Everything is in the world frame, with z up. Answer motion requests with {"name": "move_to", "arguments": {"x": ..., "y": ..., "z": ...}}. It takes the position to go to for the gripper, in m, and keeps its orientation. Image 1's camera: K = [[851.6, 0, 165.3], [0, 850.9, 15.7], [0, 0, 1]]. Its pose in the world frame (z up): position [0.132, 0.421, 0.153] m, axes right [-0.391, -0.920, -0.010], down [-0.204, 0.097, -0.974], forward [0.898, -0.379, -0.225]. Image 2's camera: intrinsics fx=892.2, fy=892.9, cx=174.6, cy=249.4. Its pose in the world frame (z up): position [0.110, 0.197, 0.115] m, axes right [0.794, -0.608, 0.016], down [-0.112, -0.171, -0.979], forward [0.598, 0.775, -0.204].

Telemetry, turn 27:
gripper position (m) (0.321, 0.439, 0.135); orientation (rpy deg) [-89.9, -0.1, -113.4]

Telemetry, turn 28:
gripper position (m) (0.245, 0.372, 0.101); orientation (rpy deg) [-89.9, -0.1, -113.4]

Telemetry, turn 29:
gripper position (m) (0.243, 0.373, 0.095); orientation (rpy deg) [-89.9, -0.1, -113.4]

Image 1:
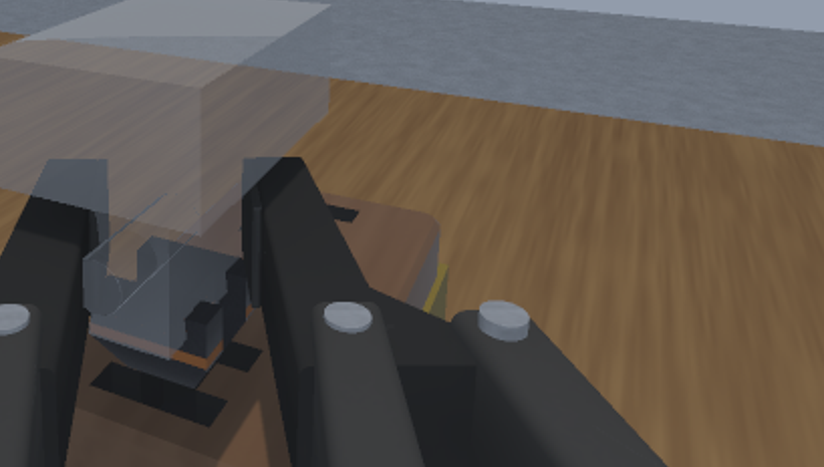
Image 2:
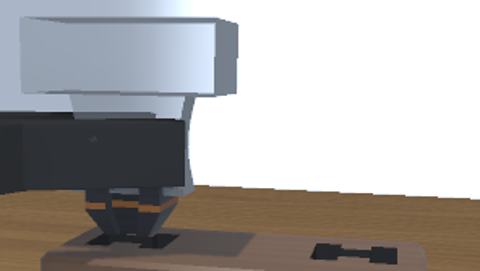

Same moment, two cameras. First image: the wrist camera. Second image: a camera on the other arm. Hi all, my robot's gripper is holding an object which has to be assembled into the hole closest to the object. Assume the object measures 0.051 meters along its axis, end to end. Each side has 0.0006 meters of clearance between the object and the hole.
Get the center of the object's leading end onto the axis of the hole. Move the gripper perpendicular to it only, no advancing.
{"name": "move_to", "arguments": {"x": 0.243, "y": 0.373, "z": 0.095}}
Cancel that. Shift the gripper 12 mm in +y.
{"name": "move_to", "arguments": {"x": 0.243, "y": 0.385, "z": 0.095}}
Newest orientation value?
[-89.9, -0.1, -113.4]
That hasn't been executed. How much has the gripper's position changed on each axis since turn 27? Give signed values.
(-0.078, -0.066, -0.040)
